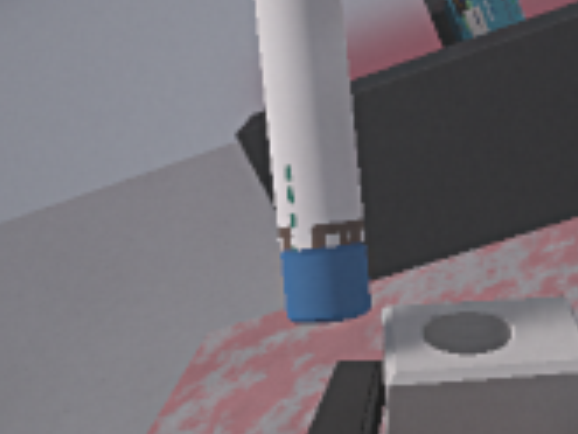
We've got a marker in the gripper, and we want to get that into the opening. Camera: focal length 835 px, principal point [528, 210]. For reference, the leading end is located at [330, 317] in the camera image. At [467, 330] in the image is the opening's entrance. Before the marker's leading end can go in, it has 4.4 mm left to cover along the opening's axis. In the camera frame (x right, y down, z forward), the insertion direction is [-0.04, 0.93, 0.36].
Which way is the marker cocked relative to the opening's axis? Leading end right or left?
Right
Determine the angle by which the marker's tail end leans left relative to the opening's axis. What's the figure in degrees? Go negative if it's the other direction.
4
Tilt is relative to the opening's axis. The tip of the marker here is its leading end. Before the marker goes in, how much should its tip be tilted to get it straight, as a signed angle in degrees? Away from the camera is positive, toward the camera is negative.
+20°
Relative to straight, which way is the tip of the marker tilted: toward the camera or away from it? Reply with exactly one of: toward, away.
toward
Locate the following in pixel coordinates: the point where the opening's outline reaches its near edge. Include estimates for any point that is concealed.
[471, 353]
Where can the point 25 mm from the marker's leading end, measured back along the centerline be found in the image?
[316, 178]
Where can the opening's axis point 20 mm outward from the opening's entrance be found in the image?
[469, 231]
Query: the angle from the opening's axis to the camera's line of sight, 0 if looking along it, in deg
61
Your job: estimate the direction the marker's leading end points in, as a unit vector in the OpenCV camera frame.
[0.09, 1.00, 0.04]
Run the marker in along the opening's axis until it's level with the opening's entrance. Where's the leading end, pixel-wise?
[331, 339]
